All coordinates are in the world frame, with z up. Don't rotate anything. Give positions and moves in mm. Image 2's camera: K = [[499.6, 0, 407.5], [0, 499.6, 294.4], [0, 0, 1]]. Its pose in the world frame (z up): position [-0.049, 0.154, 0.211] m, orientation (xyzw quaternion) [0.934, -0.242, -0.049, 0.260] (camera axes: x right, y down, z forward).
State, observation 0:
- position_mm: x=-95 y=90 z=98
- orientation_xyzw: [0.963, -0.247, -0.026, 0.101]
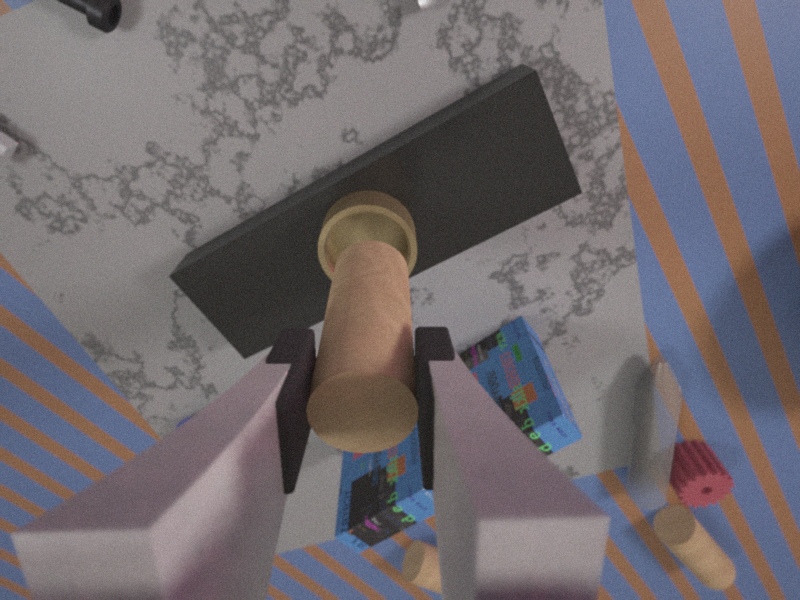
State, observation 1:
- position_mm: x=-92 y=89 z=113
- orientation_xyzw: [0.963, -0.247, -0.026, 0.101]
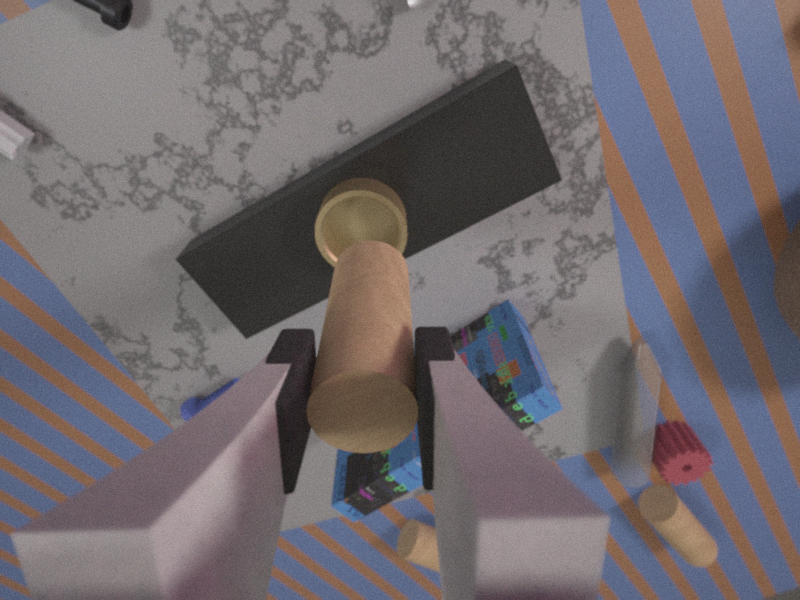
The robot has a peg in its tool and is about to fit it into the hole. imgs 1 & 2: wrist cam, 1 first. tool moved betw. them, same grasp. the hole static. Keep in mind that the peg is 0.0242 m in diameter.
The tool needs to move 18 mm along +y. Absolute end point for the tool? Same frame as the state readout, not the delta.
x=-92 y=107 z=113
